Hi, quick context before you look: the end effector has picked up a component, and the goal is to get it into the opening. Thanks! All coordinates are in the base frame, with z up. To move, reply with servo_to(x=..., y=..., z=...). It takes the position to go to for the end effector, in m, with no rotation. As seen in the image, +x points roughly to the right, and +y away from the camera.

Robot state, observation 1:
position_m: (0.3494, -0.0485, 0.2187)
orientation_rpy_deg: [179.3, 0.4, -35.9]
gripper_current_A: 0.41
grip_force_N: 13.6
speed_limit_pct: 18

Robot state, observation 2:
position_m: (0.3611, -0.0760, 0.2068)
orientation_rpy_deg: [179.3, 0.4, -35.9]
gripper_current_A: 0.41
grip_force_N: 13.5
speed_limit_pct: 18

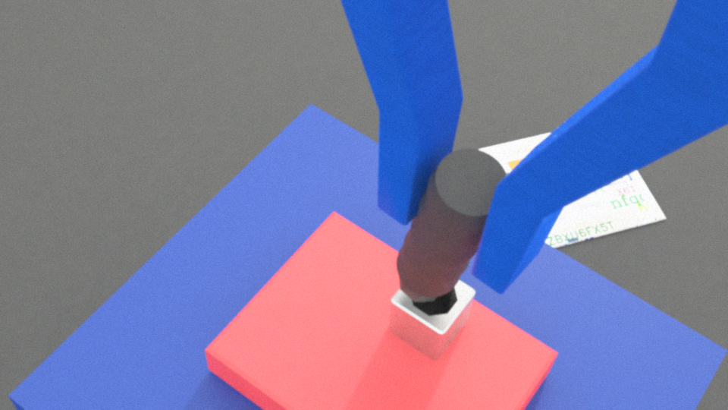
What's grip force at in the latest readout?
13.5 N
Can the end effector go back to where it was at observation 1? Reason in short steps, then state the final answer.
Now at (0.3611, -0.0760, 0.2068)
Move by (-0.0117, 0.0275, 0.0119)
x: 0.3611 - 0.0117 = 0.3494
y: -0.0760 + 0.0275 = -0.0485
z: 0.2068 + 0.0119 = 0.2187
Answer: servo_to(x=0.3494, y=-0.0485, z=0.2187)
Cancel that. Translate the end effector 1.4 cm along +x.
servo_to(x=0.3751, y=-0.0760, z=0.2068)
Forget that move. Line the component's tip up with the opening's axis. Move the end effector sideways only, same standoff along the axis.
servo_to(x=0.3642, y=-0.0764, z=0.2068)
